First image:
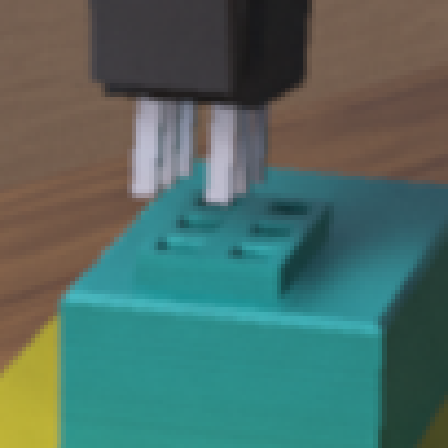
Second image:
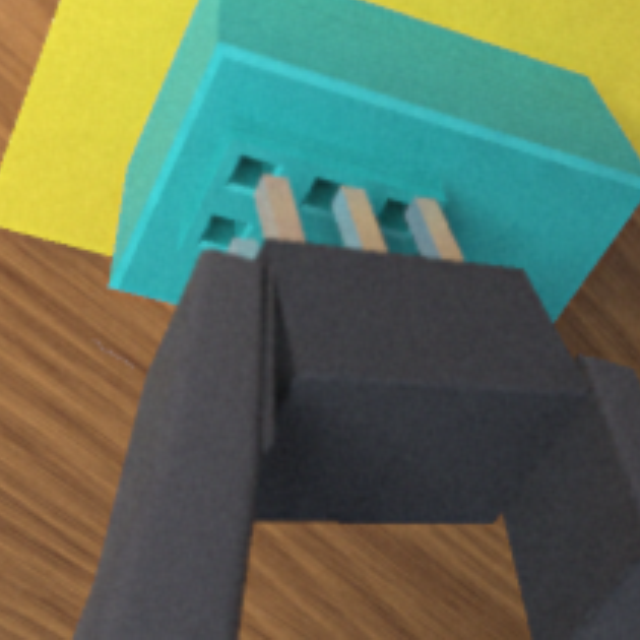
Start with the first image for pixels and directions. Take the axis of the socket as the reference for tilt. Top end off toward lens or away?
away
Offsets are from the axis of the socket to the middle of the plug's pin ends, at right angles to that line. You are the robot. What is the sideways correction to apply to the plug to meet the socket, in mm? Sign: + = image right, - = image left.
+5.8 mm
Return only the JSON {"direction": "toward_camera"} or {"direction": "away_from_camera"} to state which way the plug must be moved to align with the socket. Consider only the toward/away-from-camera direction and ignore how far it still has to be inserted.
{"direction": "toward_camera"}
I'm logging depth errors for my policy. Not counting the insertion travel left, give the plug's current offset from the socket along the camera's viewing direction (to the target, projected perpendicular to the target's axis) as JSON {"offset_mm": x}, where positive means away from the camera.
{"offset_mm": 1.5}
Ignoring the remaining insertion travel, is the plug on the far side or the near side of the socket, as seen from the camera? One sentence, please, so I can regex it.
It is on the far side.
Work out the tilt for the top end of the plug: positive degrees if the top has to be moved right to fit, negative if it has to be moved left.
-3°
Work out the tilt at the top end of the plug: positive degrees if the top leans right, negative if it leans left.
+3°
